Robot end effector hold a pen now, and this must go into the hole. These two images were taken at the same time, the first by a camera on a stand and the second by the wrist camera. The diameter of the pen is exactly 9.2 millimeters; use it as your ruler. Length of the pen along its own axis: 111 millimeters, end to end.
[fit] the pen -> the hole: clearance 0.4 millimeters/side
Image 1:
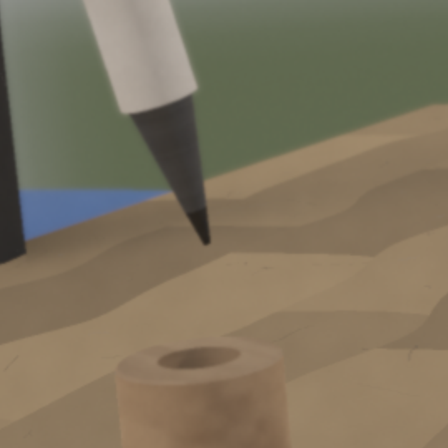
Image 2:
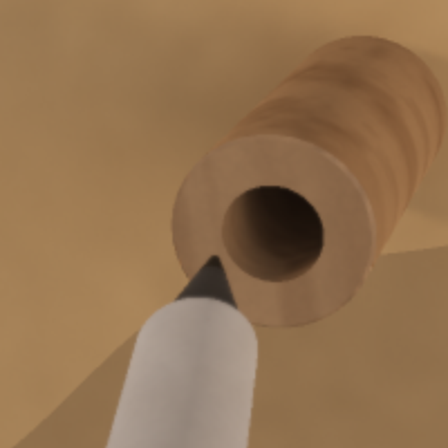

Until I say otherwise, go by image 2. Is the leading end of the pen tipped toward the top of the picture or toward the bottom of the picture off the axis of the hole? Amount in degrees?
Up, 2°
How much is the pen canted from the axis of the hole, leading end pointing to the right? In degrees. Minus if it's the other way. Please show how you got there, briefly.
Leading end at [214, 260]
30 mm back along its center line: [182, 427]
If it were straight, that would be at [82, 416]
The difference has a component of 94.0 px to the right
At about 14.17 px/mm, that's 94.0 / 14.17 = 6.6 mm
Its back end leans asin(6.6 / 30) = 13° that way, so its leading end points to the left
Answer: -13
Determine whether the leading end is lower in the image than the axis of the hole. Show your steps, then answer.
Leading end at [214, 260], hole at [273, 234]
Gap along the axis ≈ 14.0 mm
Pushed straight in, it lands at [259, 207]
Its miss has a component of 26.8 px toward the top of the picture
Scale that way ≈ 9.73 px/mm
Offset = 26.8 / 9.73 = 2.8 mm
Answer: No
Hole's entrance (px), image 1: [198, 357]
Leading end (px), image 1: [207, 244]
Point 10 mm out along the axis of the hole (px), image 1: [190, 275]
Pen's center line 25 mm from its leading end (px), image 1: [140, 42]
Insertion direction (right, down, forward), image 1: [0.08, 0.99, 0.14]
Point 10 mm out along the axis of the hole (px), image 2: [243, 272]
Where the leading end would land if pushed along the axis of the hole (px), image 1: [218, 359]
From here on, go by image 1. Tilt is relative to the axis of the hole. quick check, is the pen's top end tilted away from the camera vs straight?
no
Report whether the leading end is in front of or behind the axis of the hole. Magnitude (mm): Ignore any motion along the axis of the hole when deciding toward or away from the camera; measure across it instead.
In front, 1.9 mm
